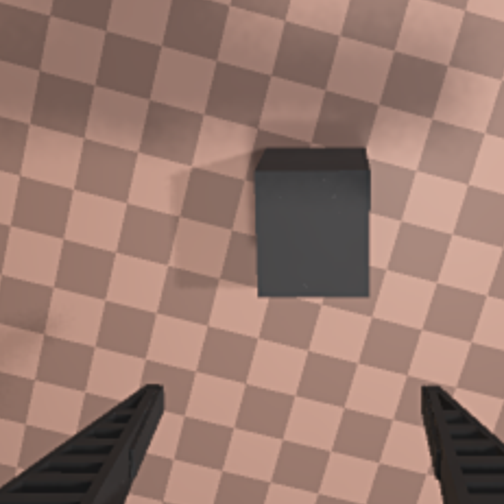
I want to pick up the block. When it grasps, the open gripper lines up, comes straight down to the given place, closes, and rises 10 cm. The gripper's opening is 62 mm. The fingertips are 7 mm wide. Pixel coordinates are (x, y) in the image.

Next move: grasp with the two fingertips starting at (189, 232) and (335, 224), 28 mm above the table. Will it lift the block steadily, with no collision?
No
